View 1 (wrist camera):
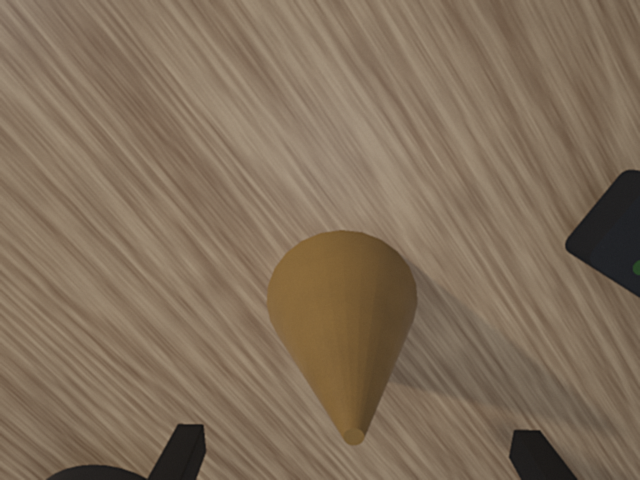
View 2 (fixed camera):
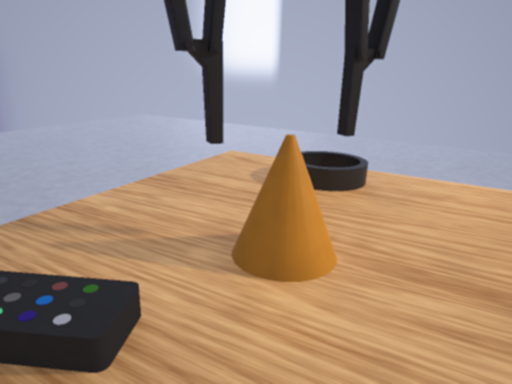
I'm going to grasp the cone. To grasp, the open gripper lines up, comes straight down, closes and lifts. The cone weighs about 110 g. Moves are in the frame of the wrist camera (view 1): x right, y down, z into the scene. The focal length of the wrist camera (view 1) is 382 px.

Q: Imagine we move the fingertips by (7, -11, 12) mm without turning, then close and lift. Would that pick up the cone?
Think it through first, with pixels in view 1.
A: Open fingertips: (238, 384) and (513, 388)
Their height above the table: 65 mm
Way in: clear.
The fingers overlap it by 18 mm from their tips.
Width at the pads: 19 mm
Once gripped, the pads press on it about 20° from head-on.
Weight: about 110 g
Center of mass: (343, 326), 3 mm horizontally from the middle of where it's gripped
The pads can hold that.
Answer: Yes

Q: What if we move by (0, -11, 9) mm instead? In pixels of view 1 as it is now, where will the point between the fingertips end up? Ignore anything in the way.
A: (354, 388)

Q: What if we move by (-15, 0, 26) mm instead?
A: (306, 403)
